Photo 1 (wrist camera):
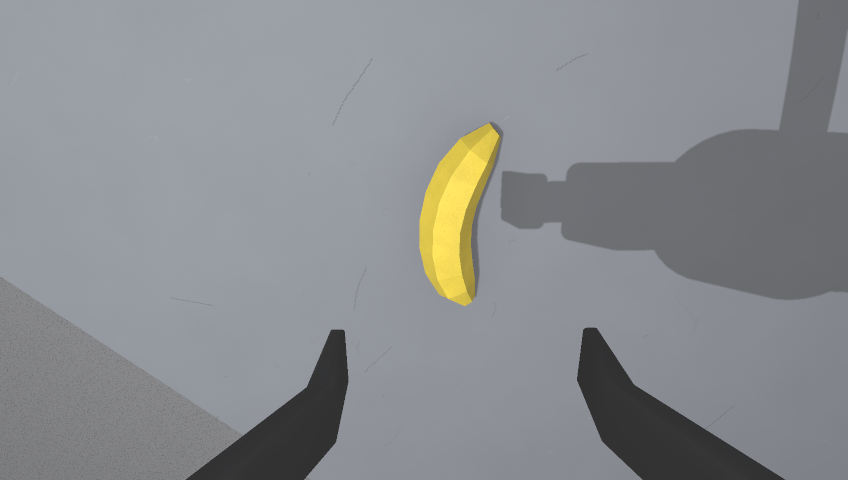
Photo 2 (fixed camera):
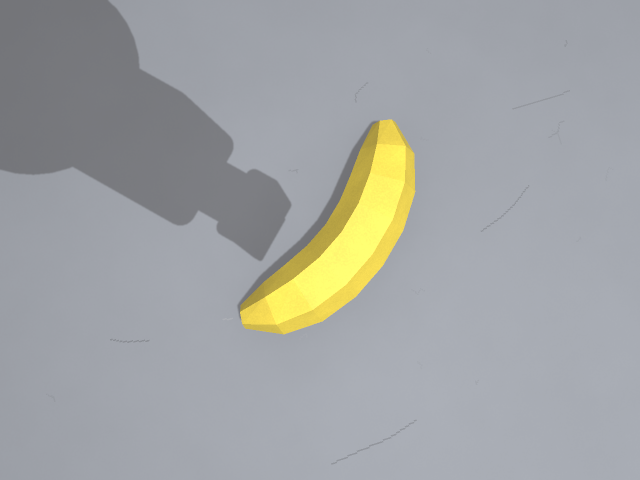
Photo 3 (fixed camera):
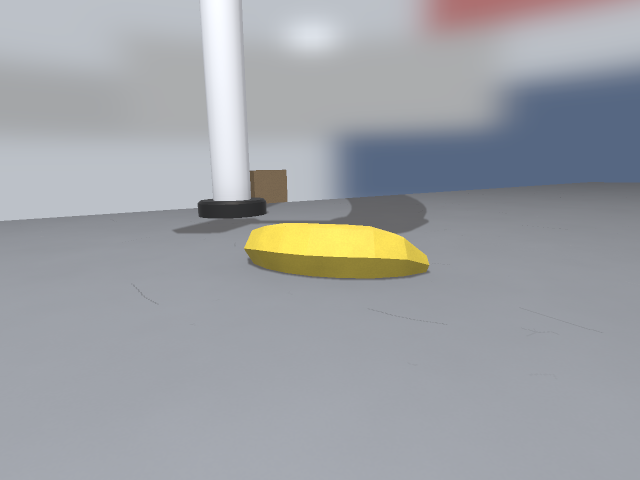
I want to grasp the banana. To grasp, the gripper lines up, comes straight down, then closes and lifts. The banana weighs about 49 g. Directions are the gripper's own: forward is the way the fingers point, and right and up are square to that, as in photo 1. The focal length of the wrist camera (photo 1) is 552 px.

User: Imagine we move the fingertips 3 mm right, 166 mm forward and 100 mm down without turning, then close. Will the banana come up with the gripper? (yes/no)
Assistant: no

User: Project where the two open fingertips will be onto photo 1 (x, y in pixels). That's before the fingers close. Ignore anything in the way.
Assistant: (395, 331) and (499, 331)
